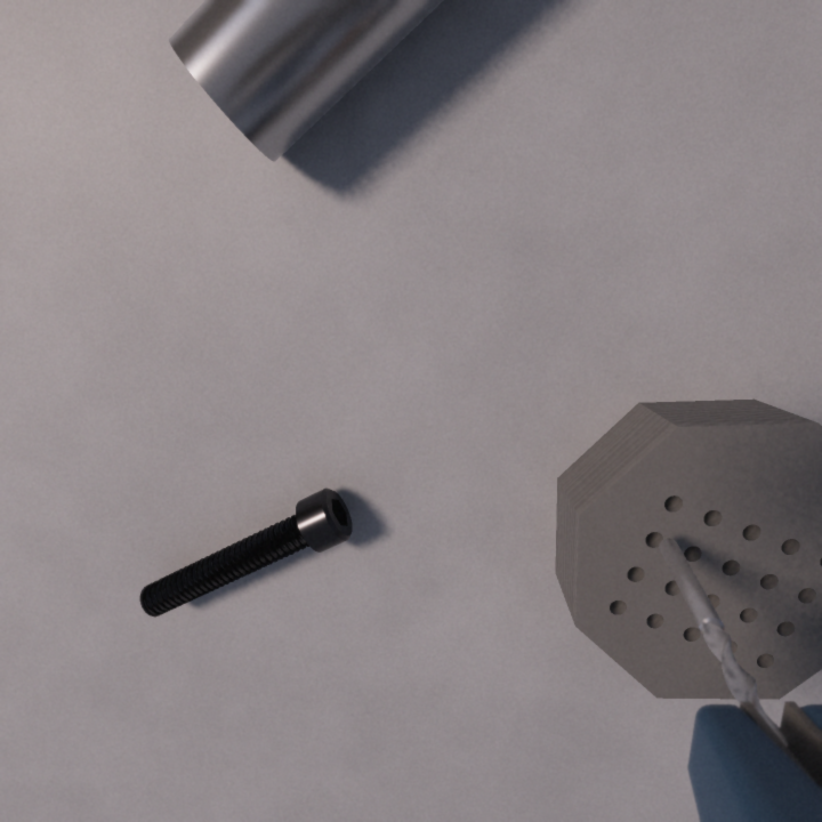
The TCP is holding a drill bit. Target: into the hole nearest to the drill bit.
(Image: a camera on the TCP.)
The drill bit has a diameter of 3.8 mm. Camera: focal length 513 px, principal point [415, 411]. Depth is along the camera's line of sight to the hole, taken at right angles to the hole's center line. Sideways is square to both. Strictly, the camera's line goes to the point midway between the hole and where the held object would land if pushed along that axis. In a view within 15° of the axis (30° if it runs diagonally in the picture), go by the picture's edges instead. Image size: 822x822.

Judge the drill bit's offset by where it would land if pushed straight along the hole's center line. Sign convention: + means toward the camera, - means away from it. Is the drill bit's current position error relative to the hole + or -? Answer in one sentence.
The error is +.
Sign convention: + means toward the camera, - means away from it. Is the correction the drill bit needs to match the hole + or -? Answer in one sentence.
The correction is -.
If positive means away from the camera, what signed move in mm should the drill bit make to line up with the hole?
+1.6 mm
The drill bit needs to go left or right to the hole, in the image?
Left
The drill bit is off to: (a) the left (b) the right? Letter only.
b
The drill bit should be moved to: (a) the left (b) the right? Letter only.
a
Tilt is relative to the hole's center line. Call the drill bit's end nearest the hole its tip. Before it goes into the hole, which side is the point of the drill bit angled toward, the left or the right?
It's angled toward the right.
